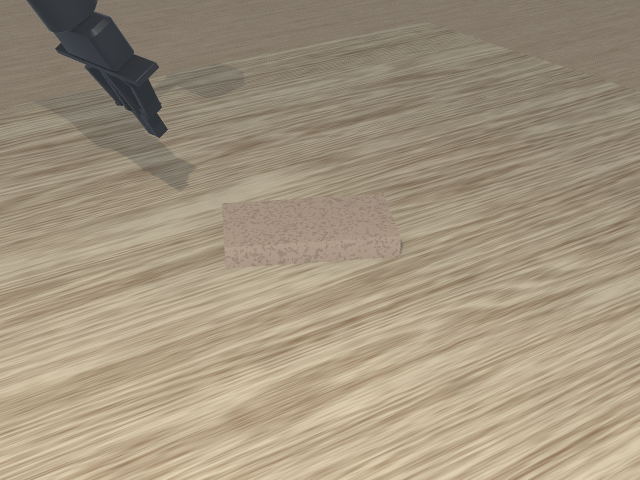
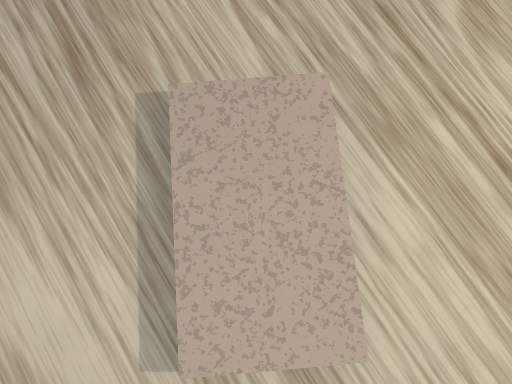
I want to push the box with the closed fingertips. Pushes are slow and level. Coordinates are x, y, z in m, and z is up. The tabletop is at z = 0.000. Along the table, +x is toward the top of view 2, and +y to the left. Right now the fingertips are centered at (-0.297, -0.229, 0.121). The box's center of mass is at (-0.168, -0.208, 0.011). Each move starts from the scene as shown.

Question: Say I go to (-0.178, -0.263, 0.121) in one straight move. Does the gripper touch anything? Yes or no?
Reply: No

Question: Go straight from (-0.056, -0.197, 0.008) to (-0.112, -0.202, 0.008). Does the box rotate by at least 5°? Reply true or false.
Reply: false

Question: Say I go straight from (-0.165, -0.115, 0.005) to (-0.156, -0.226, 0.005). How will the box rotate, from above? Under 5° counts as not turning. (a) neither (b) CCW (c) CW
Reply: c

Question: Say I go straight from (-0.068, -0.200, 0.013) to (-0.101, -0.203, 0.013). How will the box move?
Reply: It slides along with almost no turn.

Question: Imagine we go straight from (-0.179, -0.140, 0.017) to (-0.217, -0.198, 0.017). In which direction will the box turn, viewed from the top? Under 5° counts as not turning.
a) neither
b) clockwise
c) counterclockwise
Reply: c

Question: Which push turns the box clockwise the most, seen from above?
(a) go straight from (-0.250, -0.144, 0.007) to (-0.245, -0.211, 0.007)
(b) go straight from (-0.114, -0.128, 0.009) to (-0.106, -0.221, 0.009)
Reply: (b)
